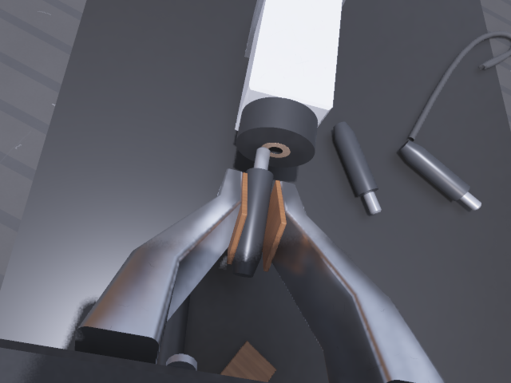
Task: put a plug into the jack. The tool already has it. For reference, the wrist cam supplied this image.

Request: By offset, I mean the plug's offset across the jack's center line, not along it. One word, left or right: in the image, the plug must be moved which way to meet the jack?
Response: right
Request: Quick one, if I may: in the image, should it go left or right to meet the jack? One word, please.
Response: right
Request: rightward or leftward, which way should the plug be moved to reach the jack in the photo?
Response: rightward
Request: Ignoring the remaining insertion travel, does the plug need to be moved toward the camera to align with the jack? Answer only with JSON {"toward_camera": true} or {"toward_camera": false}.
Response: {"toward_camera": false}
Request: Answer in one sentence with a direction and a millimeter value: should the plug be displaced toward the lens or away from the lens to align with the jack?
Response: It should be displaced 1 mm away from the lens.
